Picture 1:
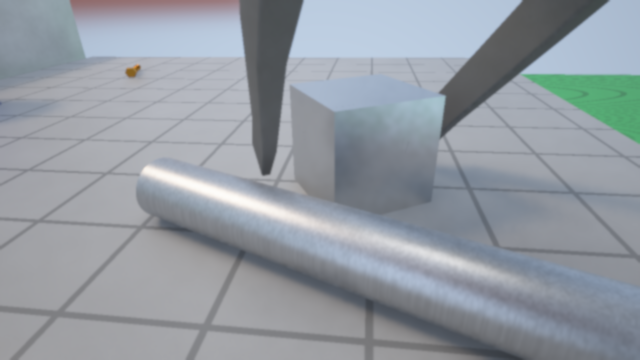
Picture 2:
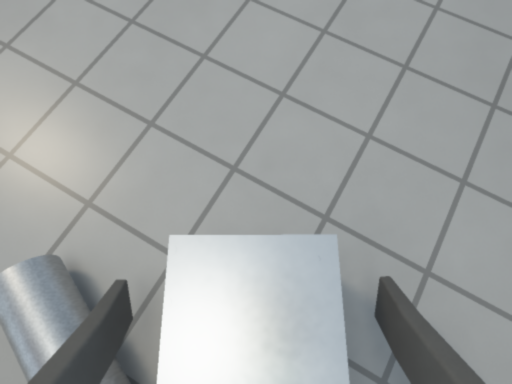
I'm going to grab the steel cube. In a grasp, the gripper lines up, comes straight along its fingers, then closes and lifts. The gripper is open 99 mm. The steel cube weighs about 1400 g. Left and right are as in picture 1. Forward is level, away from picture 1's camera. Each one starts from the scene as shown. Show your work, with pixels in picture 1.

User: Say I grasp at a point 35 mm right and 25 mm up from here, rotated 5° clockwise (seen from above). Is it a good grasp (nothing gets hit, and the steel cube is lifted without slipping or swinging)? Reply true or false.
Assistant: Open fingertips: [330, 105] and [497, 86]
Their height above the table: 51 mm
Way in: a finger hits the steel cube at [336, 103].
Answer: false

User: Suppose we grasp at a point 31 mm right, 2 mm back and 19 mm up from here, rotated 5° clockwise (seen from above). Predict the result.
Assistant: Open fingertips: [323, 119] and [490, 99]
Their height above the table: 44 mm
Way in: a finger hits the steel cube at [332, 108].
Answer: A finger hits the steel cube on the way in.

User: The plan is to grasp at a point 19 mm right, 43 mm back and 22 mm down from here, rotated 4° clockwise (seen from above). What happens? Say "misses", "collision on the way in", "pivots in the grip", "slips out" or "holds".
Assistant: Open fingertips: [298, 238] and [482, 198]
Their height above the table: 4 mm
Way in: a finger hits the solid steel rod at [319, 236].
Answer: collision on the way in
